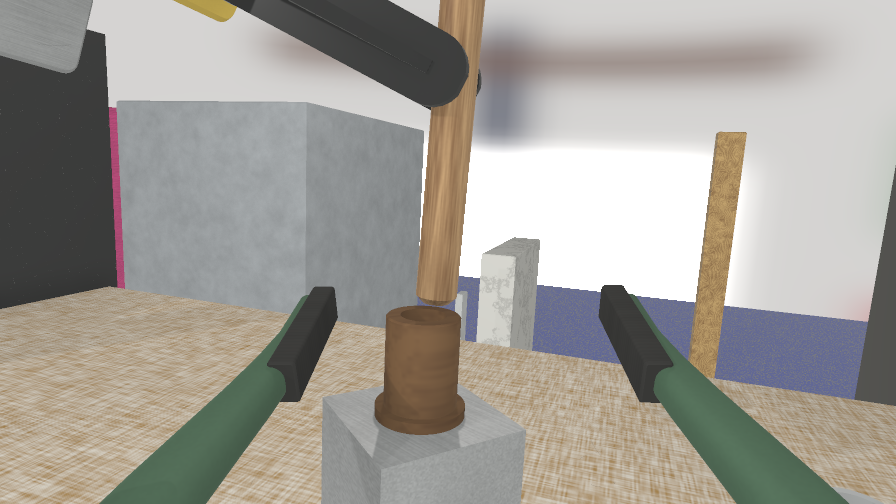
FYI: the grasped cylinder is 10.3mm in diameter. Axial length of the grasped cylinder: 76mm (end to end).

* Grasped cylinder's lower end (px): [435, 302]
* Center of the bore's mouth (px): [423, 314]
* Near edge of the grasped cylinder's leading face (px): [435, 305]
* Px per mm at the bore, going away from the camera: 1.2
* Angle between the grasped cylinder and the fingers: 66.4 deg
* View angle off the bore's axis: 74.3 deg
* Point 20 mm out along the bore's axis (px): [427, 228]
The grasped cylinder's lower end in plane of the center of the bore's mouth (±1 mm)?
Yes
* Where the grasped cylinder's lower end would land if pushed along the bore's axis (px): [435, 303]
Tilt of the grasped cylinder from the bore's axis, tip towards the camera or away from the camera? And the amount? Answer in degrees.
Away, 0.9 deg
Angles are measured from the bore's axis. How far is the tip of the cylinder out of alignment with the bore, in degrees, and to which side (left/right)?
2.4 degrees, left
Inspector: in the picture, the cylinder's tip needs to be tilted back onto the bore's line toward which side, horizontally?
Right
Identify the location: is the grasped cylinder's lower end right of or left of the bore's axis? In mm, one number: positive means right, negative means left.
+2.7
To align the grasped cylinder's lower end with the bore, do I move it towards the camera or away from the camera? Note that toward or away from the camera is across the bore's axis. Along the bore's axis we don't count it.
Towards
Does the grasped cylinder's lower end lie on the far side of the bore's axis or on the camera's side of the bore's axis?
Far side
